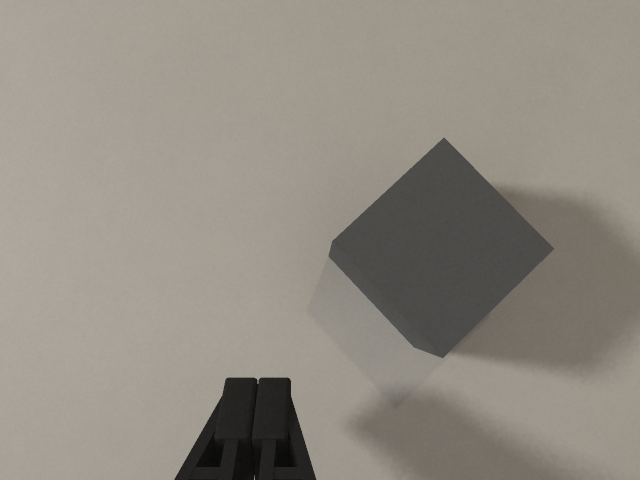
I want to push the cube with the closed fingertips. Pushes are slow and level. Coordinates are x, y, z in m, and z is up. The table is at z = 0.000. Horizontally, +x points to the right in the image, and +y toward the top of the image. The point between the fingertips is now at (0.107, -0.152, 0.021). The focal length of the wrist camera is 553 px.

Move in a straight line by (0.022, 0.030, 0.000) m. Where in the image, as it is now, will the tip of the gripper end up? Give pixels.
(366, 253)

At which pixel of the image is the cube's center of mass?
(427, 253)

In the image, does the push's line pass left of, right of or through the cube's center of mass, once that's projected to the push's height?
Left of it

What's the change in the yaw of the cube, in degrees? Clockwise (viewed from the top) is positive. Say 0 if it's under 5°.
22

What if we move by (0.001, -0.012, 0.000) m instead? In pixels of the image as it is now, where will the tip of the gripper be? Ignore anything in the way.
(265, 460)

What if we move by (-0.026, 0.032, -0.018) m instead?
(160, 249)
